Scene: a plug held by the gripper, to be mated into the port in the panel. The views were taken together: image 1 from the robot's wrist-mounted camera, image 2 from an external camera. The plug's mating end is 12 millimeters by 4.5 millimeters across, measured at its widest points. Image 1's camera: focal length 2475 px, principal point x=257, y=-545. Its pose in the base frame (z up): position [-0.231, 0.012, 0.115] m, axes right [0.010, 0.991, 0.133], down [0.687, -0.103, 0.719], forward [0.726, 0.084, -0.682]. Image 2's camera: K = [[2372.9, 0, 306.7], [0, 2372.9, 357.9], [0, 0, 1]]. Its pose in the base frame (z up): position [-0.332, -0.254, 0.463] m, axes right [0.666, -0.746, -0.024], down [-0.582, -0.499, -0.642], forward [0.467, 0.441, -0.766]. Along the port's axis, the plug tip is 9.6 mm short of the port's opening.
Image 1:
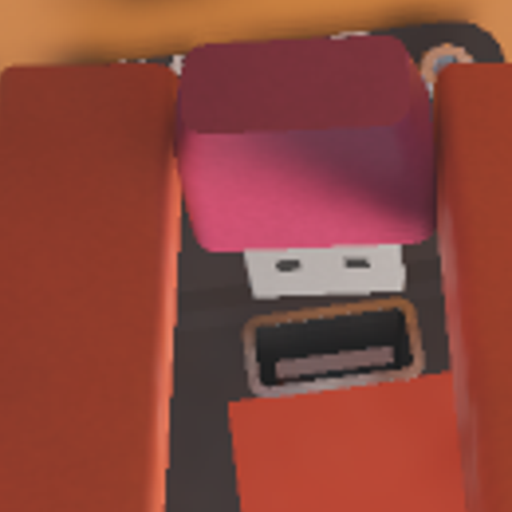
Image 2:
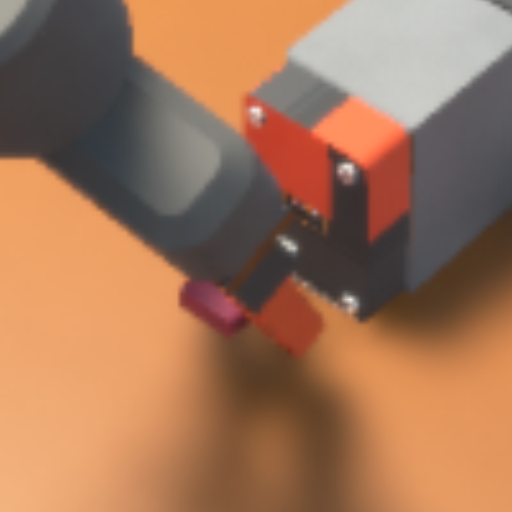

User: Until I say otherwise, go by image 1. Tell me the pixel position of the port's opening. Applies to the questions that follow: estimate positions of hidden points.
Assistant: x=332, y=347
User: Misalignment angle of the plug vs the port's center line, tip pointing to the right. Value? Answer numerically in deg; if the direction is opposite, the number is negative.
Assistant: 5
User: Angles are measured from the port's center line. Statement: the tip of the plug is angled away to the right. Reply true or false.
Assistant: true
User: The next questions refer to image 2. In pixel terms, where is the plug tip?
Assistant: x=278, y=240
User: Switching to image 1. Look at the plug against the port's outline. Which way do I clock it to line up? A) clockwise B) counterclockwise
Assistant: B
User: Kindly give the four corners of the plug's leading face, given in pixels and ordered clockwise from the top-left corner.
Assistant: x=252, y=244, x=401, y=238, x=403, y=292, x=252, y=298
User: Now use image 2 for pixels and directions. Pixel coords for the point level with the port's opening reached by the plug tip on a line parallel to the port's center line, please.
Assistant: x=304, y=218
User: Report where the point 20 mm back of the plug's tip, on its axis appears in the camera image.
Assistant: x=229, y=289
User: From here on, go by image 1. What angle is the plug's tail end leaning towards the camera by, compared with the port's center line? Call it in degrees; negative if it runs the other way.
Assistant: 1
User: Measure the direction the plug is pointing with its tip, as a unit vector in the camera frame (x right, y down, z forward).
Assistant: [0.10, 0.68, 0.73]
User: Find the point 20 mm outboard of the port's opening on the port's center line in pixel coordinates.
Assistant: x=336, y=235
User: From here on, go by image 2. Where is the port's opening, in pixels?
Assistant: x=303, y=212
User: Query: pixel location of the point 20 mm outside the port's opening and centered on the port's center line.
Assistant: x=249, y=257
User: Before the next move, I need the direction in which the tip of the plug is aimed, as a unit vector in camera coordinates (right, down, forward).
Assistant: [0.60, -0.62, 0.50]
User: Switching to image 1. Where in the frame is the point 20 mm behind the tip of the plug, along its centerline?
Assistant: x=306, y=150
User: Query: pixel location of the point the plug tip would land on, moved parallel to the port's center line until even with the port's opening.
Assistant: x=326, y=320
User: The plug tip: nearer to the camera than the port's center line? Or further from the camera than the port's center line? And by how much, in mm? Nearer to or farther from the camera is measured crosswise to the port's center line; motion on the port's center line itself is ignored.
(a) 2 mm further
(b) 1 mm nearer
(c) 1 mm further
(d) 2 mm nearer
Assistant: a
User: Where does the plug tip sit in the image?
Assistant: x=327, y=268
